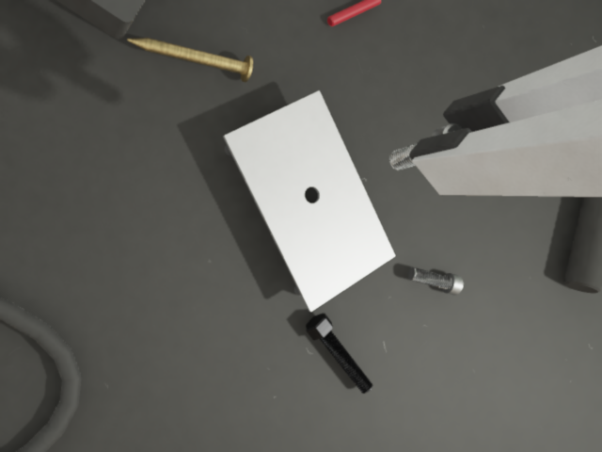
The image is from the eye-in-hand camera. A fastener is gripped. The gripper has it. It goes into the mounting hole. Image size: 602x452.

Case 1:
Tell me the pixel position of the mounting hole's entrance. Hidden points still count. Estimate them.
(312, 195)
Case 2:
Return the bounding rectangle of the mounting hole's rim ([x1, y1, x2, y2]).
[304, 186, 320, 203]
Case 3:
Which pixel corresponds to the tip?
(396, 160)
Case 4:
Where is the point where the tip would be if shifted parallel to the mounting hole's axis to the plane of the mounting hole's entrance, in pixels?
(309, 181)
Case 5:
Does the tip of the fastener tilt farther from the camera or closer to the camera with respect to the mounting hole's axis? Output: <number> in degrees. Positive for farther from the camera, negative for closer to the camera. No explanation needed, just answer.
-4
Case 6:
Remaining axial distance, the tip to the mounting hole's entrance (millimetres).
58 mm
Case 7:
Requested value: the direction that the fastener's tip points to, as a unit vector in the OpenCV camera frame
[-0.48, 0.11, 0.87]
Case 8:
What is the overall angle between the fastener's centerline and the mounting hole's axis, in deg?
5
